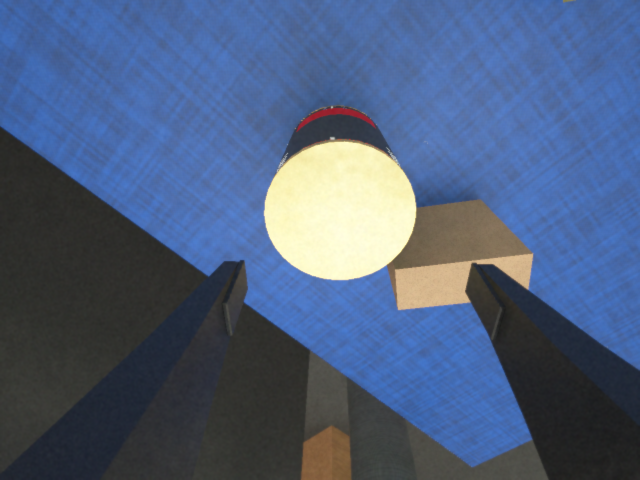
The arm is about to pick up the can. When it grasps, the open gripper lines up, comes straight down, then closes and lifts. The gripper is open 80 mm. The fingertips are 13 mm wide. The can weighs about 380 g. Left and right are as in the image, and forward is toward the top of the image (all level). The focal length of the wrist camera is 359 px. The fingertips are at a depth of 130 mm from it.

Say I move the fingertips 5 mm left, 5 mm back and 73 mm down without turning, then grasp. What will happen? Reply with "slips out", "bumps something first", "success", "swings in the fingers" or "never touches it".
success

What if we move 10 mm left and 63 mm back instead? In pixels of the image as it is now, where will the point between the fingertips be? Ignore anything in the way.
(326, 393)

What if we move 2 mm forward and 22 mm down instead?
(353, 240)
